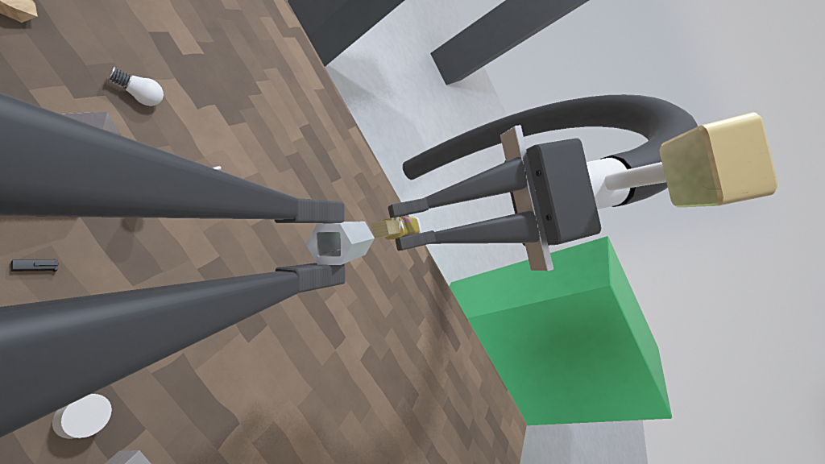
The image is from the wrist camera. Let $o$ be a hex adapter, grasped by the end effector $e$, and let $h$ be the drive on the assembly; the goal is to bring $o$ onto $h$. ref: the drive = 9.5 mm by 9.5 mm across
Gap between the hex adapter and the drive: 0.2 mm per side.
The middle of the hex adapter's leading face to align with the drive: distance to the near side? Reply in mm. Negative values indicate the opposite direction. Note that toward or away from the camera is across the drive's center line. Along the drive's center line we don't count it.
+1.3

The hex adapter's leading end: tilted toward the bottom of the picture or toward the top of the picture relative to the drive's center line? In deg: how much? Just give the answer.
up, 1.3°

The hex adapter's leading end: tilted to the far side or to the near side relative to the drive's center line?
far side

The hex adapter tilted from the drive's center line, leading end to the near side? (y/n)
no

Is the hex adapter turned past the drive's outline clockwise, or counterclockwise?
clockwise

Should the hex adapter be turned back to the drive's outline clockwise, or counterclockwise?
counterclockwise

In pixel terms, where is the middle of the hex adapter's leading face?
[356, 238]

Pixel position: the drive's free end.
[380, 229]

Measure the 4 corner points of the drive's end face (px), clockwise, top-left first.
[371, 223], [385, 220], [389, 235], [374, 238]

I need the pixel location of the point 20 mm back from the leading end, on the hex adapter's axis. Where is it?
[343, 240]

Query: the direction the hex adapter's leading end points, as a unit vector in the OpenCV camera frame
[0.13, -0.04, 0.99]

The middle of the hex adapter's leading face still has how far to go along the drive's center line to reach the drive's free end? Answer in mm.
42.0 mm

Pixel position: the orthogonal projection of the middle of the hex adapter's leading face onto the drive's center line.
[357, 231]

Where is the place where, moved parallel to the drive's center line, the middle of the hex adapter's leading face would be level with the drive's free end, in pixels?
[378, 235]

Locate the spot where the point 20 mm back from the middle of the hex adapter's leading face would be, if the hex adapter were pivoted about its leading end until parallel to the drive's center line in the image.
[341, 240]
